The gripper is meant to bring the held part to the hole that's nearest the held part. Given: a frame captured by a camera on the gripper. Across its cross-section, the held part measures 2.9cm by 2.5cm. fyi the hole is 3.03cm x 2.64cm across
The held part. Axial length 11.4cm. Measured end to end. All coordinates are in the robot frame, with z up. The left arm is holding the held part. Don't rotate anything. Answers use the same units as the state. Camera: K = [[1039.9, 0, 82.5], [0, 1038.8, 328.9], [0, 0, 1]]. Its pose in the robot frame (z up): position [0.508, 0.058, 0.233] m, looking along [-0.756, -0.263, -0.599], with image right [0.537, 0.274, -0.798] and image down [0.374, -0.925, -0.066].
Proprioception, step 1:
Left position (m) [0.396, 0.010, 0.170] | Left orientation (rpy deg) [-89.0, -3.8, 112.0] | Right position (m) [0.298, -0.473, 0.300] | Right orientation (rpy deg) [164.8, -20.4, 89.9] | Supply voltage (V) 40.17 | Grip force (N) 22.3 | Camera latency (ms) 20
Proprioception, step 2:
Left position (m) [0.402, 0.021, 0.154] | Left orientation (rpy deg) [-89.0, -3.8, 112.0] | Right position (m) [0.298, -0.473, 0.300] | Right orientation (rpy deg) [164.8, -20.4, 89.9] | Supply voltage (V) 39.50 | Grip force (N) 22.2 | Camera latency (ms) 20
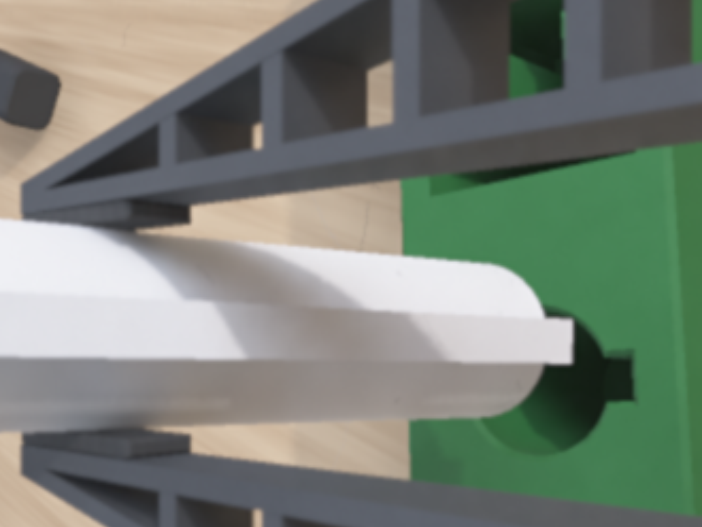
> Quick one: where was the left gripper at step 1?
[0.396, 0.010, 0.170]
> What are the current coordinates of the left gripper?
[0.402, 0.021, 0.154]
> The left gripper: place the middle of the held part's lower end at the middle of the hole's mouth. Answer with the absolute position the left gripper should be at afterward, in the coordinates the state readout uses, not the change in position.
[0.400, 0.014, 0.130]
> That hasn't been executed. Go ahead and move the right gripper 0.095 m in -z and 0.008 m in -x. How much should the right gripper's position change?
[-0.008, 0.000, -0.095]
